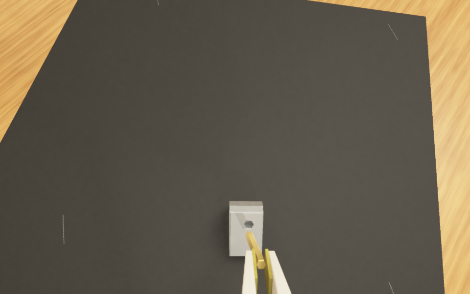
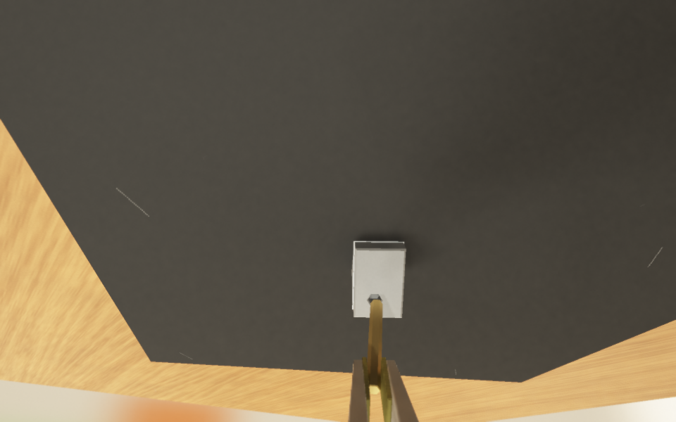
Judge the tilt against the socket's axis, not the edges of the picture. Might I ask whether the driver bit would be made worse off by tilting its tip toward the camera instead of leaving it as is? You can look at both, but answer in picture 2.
Yes
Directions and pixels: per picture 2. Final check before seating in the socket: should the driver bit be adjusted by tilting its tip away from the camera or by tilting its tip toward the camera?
It should be adjusted by tilting its tip 13° away from the camera.
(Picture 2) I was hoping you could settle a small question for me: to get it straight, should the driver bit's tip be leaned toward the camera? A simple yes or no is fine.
No
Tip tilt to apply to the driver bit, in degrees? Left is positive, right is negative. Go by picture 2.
+8°
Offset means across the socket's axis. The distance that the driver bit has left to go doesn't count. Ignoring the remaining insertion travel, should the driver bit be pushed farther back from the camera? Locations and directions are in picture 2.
Yes.
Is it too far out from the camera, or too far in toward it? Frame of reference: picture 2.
Too far in toward the camera, 2.3 mm.
